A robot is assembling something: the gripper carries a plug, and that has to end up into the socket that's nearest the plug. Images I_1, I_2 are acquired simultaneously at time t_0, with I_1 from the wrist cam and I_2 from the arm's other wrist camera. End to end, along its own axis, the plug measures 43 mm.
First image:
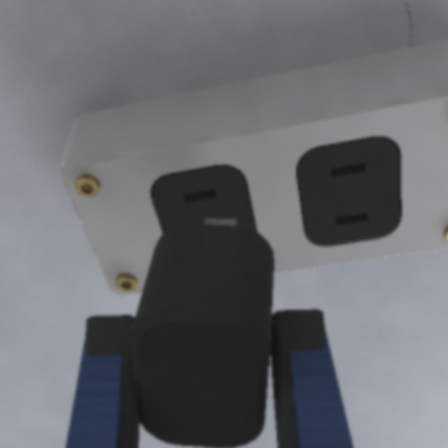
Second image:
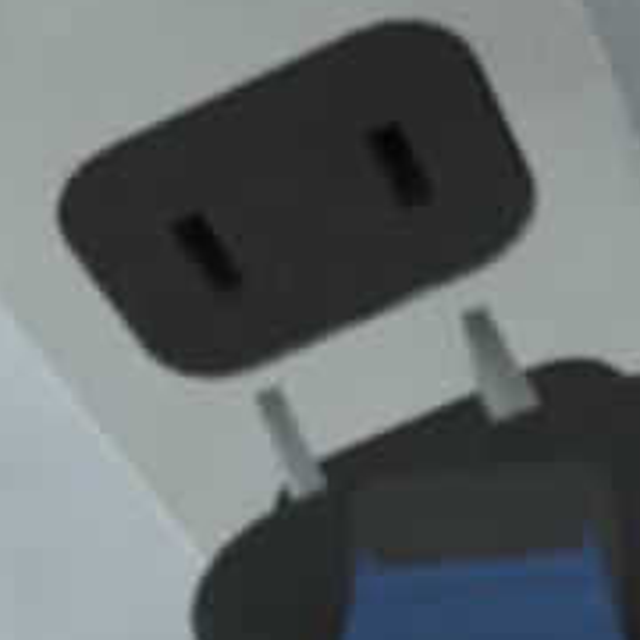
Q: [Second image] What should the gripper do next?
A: Tilt the plug's rear end 7° left and 4° away from the camera, pivoting on its tip. Twist it 11° counterclockwise, as seen from its rear end. Shift the plug 1.4 mm left and 3.4 mm toward the camera. Then push it straight in.

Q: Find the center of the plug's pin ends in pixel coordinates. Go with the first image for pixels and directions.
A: (220, 247)

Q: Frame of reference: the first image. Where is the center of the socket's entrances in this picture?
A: (206, 219)

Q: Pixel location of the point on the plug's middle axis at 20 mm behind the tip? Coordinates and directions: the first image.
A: (212, 305)

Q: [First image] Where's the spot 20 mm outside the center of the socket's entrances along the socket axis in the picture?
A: (203, 280)

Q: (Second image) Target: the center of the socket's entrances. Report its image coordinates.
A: (303, 211)

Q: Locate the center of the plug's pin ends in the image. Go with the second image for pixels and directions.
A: (378, 384)

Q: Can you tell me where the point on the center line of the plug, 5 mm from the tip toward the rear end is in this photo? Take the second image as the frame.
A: (406, 439)

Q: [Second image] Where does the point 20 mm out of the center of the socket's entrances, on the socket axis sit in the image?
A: (374, 460)

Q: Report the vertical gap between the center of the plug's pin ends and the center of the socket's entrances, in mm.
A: 11.6 mm

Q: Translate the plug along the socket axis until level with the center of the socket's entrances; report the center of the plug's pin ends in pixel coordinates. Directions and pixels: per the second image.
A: (338, 244)

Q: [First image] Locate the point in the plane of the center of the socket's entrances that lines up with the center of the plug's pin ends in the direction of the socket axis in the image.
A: (221, 213)

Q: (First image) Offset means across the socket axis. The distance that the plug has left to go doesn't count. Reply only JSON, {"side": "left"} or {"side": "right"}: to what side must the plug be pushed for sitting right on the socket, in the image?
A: {"side": "left"}

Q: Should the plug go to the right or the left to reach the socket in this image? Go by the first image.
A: The left
